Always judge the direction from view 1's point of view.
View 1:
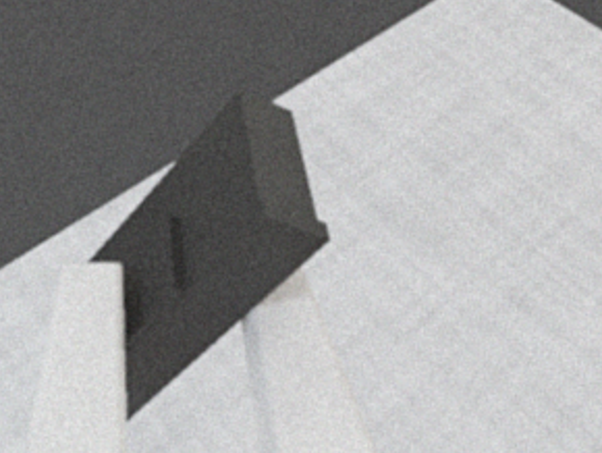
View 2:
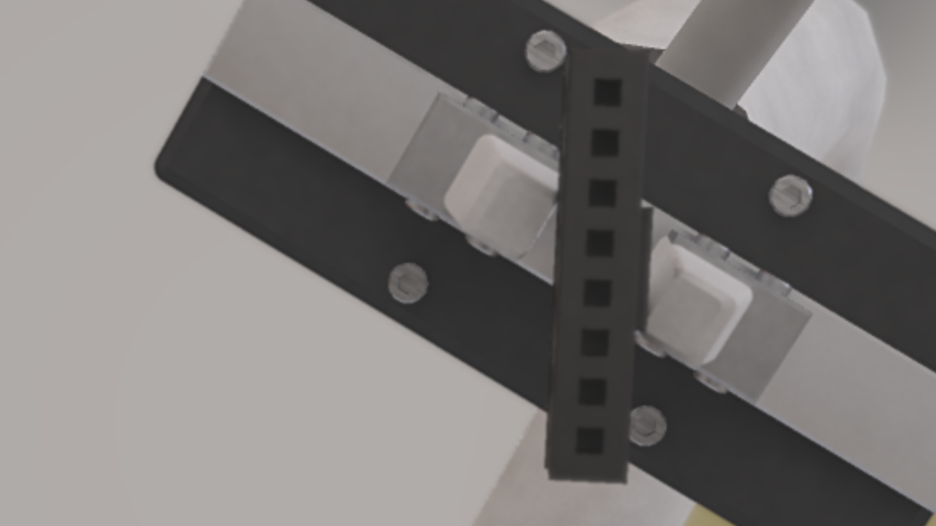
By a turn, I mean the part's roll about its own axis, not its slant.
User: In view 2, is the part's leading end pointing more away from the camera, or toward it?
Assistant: toward
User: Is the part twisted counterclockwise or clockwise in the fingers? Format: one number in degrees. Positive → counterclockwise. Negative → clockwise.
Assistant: -28.6
